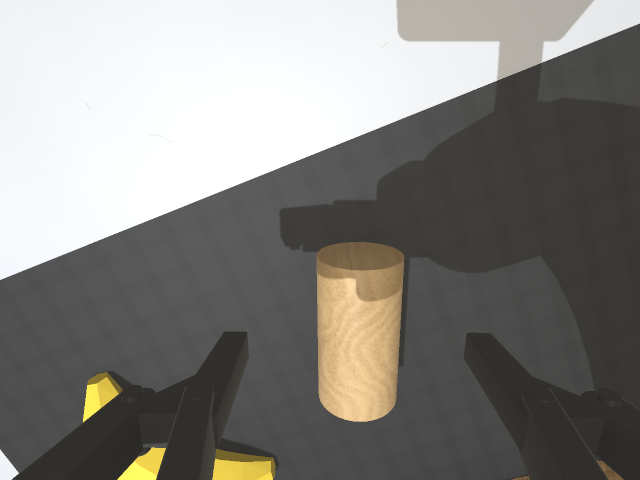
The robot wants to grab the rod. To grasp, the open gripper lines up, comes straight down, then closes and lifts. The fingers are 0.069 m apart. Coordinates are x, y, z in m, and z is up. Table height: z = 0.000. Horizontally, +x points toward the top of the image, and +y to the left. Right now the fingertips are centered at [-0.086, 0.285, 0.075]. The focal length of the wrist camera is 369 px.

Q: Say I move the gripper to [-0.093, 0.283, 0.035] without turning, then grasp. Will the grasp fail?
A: Yes.
